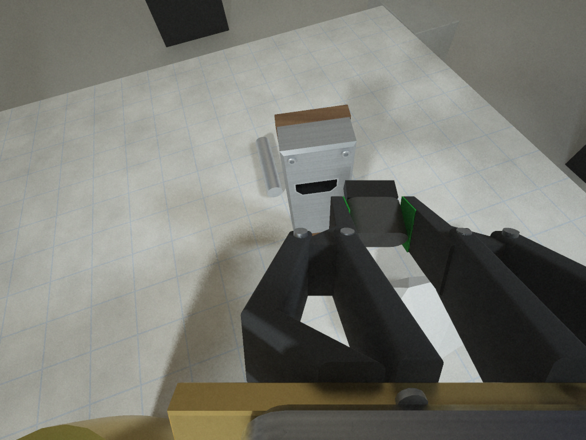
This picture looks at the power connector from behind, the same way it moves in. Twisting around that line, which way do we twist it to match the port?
Counterclockwise.
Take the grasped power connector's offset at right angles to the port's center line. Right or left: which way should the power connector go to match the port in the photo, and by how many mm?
Left, 25.9 mm
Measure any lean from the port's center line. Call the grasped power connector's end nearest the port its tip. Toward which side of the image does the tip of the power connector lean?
Right
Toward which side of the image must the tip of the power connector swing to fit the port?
Left
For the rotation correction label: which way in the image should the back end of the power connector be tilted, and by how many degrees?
Right, 5°
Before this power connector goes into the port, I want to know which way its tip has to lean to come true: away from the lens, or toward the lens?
Toward the lens
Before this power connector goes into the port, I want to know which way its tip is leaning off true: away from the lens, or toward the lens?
Away from the lens
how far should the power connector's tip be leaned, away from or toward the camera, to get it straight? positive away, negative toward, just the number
-4°
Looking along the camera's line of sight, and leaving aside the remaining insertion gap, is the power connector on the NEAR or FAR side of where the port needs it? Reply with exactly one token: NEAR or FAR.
NEAR
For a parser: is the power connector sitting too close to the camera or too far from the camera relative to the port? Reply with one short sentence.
It is too close to the camera.
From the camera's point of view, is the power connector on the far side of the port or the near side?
The near side
